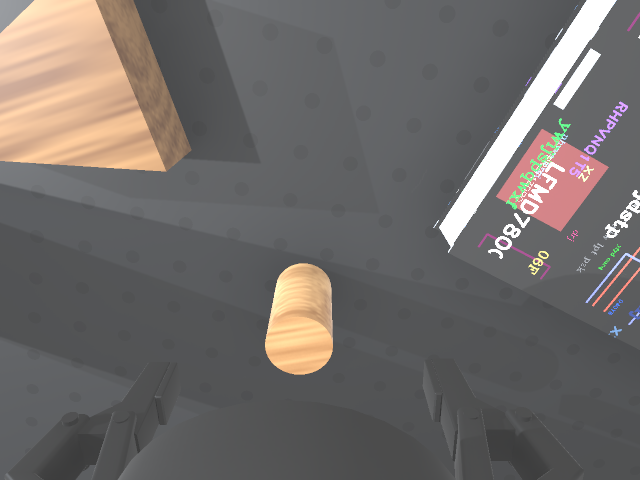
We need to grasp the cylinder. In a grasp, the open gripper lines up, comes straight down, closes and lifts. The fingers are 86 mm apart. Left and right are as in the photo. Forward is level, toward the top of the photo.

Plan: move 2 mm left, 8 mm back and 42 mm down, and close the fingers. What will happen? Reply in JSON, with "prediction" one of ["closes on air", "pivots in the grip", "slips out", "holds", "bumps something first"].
{"prediction": "holds"}

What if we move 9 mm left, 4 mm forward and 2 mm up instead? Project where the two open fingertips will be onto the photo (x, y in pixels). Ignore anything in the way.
(152, 368) and (400, 365)

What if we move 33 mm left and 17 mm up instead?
(62, 407) and (328, 404)

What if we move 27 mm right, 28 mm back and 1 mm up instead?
(257, 440) and (490, 437)

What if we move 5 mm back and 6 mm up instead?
(176, 400) and (425, 397)

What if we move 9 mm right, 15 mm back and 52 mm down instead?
(232, 332) and (419, 330)
